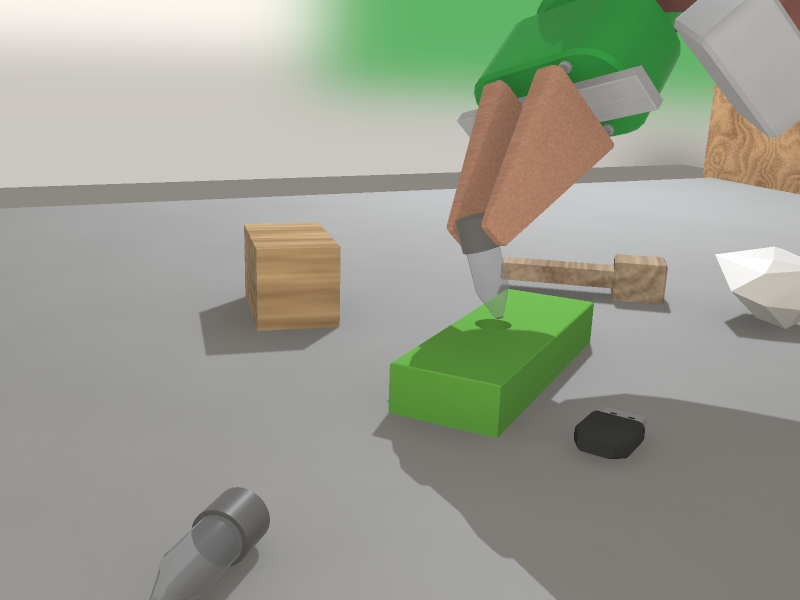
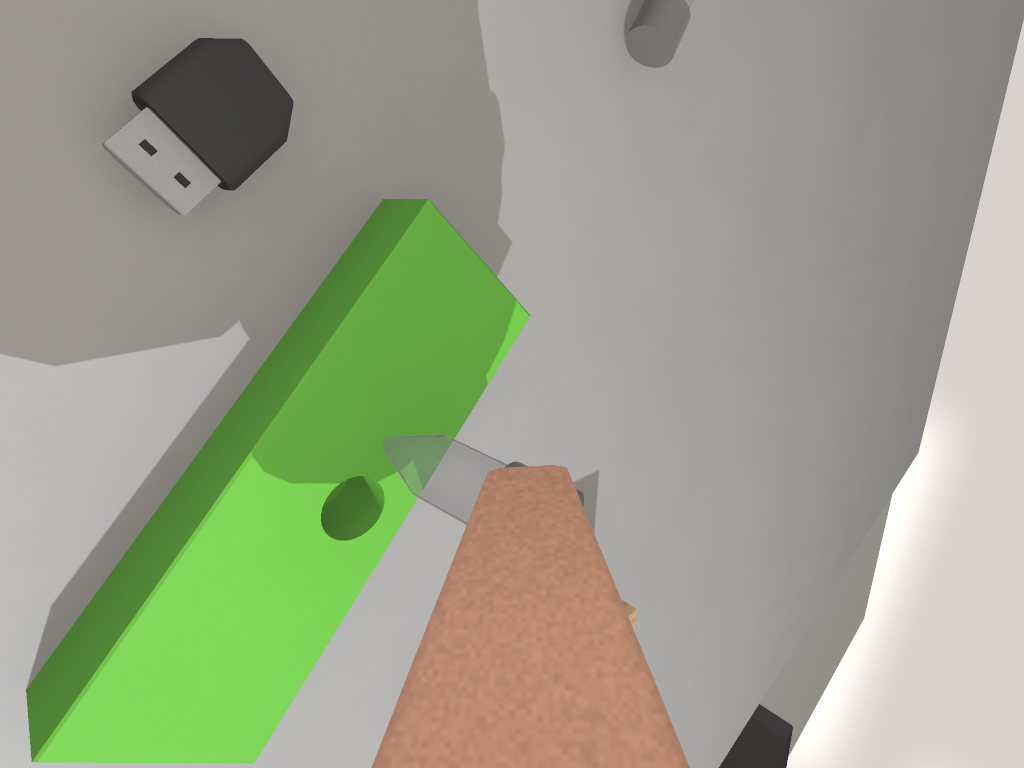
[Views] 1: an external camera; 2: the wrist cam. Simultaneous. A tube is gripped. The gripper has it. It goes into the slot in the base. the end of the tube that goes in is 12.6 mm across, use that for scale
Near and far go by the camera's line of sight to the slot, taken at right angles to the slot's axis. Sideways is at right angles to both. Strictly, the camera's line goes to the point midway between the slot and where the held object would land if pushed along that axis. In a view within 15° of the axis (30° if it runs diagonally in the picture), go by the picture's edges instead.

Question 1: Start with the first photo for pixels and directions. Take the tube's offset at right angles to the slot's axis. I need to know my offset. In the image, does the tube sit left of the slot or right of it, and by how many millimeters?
Right of it, 2.2 mm
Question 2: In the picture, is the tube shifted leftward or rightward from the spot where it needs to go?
It's shifted rightward.
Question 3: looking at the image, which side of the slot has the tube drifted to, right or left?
right
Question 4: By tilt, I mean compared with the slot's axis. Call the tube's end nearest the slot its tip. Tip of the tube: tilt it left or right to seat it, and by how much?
Left by 17°
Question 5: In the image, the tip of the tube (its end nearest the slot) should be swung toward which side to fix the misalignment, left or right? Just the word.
left
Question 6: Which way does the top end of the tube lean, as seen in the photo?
Left
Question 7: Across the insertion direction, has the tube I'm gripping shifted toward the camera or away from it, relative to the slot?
It has shifted toward the camera.
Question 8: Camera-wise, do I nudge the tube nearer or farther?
farther
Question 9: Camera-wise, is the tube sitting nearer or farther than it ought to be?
nearer
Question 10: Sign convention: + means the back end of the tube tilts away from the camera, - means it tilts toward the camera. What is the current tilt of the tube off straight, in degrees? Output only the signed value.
+3
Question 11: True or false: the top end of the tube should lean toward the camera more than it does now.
True
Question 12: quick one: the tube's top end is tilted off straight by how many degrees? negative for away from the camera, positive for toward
-3°
